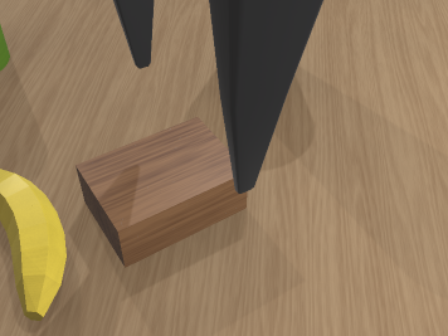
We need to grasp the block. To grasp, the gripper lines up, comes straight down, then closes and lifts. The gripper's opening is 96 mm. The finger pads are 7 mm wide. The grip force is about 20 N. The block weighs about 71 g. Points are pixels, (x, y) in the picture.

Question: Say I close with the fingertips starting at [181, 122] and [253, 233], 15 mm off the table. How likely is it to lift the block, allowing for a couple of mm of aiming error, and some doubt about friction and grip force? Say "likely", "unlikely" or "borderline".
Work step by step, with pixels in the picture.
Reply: Way in: clear.
The fingers overlap it by 15 mm from their tips.
Width at the pads: 52 mm
Once gripped, the pads press on it head-on.
Weight: about 71 g
Center of mass: [163, 187], 30 mm horizontally from the middle of where it's gripped
The pads can hold that.
Answer: likely
